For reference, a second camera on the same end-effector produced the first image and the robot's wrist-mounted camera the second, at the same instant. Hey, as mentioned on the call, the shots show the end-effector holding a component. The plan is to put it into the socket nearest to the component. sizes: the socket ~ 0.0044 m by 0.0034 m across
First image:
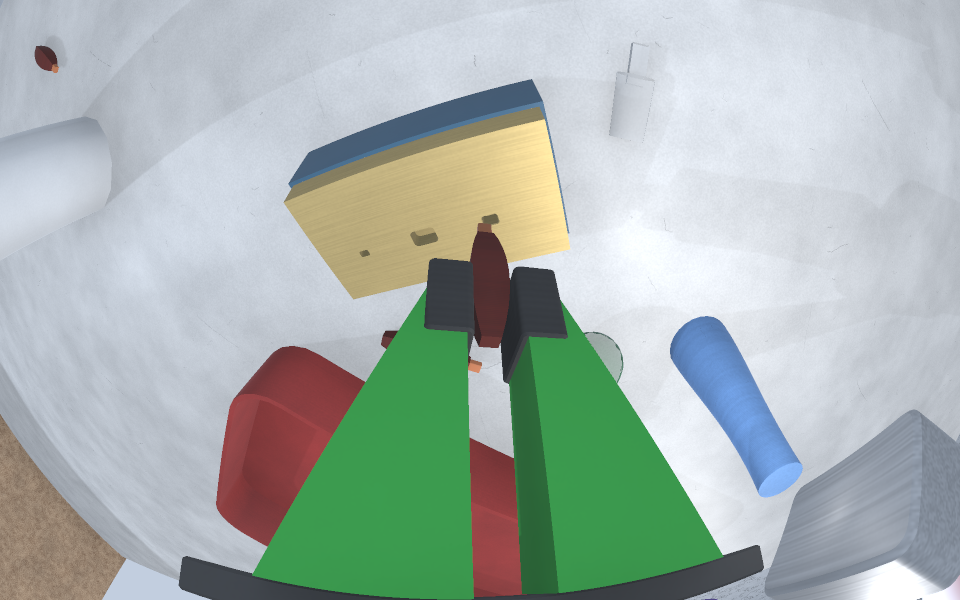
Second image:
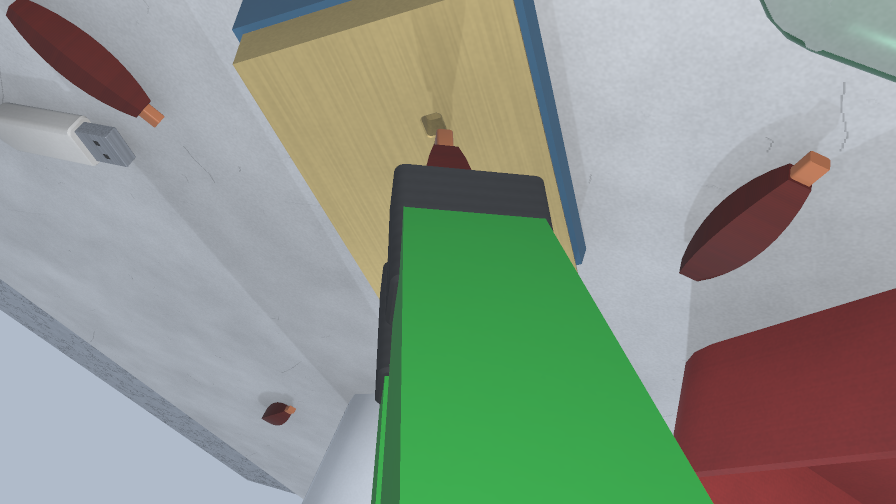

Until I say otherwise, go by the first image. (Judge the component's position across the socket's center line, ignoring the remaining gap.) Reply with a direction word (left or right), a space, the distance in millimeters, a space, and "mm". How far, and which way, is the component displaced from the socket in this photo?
left 1.9 mm
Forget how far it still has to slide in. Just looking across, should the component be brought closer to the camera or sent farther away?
closer
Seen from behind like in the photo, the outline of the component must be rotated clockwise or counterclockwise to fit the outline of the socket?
counterclockwise
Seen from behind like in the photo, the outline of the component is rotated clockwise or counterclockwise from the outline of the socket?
clockwise
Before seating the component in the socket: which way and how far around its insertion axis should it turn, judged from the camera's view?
counterclockwise 25°
